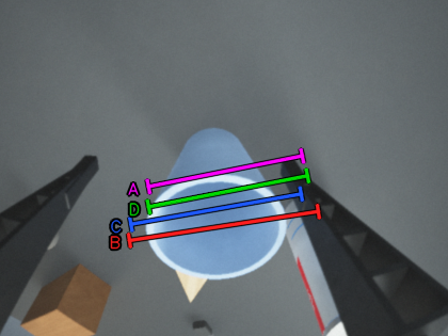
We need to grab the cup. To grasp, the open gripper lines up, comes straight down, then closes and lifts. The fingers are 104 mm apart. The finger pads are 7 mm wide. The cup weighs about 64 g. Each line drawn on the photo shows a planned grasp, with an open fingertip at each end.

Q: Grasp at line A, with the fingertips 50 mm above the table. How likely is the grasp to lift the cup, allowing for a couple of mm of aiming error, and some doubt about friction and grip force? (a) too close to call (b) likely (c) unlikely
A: b
